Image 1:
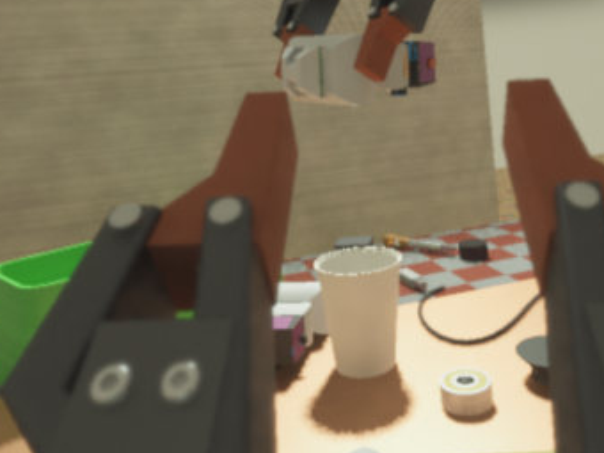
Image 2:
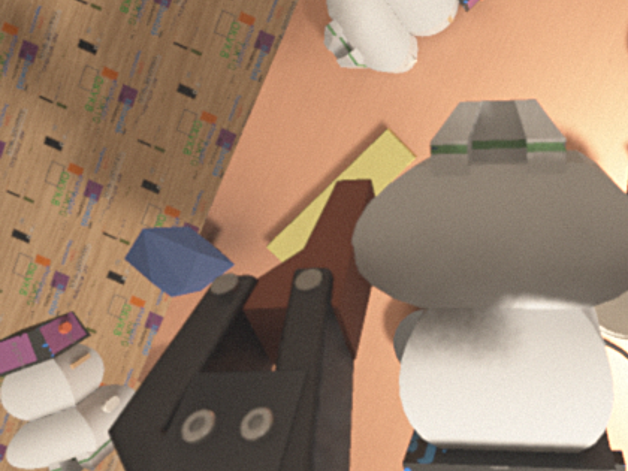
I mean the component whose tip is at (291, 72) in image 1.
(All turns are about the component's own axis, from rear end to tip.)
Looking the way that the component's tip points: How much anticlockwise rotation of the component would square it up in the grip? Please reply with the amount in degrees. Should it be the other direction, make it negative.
-4
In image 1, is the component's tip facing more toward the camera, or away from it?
toward
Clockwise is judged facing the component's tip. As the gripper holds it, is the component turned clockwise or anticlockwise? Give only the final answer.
clockwise
